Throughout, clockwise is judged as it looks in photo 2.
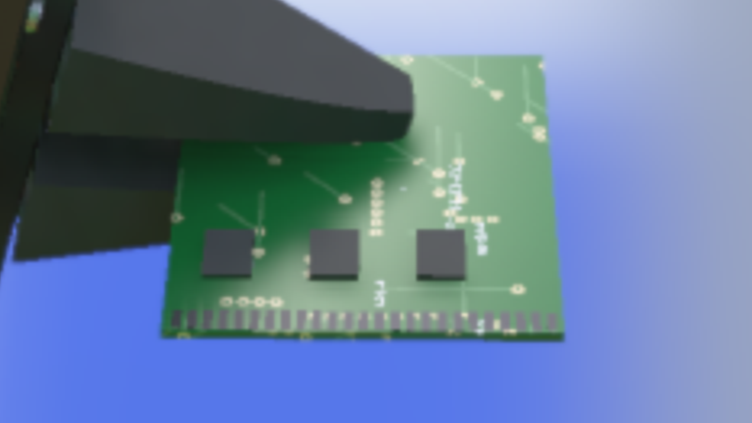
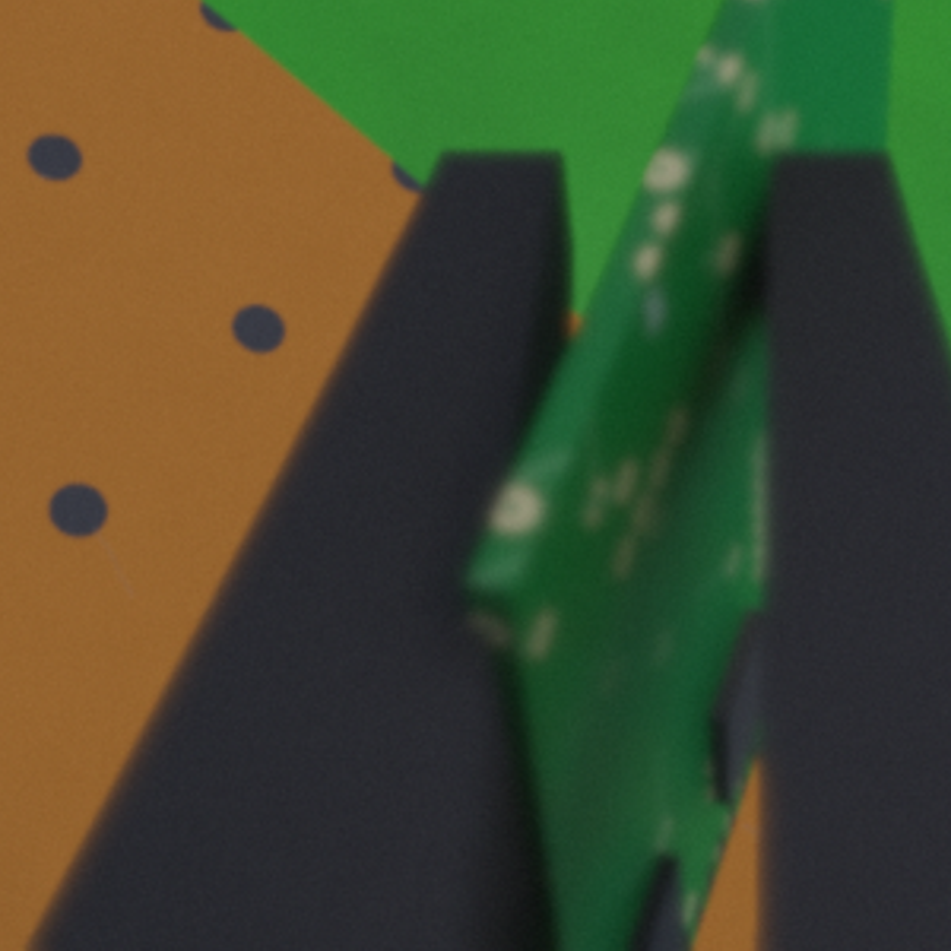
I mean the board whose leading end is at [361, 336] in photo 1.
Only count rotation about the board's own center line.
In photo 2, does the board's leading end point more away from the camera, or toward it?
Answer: away

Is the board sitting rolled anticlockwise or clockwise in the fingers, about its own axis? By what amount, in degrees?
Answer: 17 deg clockwise
